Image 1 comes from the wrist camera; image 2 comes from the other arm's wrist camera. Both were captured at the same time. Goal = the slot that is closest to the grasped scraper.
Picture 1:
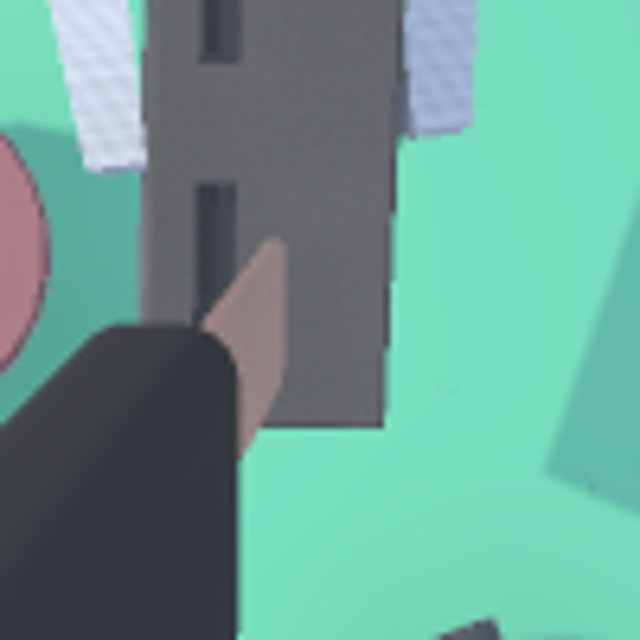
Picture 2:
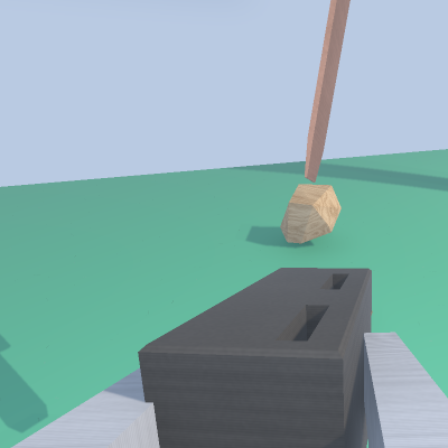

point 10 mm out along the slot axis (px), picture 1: (220, 277)

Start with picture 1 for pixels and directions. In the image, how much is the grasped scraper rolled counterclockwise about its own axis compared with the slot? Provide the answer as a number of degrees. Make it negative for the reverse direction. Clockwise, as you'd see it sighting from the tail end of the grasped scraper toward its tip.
+2
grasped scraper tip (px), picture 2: (310, 180)
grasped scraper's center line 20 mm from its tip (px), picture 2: (326, 87)
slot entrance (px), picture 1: (215, 265)
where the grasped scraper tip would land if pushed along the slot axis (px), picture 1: (265, 268)
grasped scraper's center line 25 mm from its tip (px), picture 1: (249, 353)
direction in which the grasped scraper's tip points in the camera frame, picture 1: [0.17, -0.29, 0.94]
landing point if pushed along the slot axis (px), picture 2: (313, 280)

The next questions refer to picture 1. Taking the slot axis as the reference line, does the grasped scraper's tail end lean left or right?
left

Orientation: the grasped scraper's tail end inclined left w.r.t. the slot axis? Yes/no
yes
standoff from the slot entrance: 2.3 cm

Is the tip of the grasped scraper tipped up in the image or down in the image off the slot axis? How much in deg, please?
3° up

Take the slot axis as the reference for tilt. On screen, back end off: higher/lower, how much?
Lower, 3°
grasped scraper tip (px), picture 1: (283, 299)
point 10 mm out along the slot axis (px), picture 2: (334, 239)
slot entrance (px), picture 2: (335, 280)
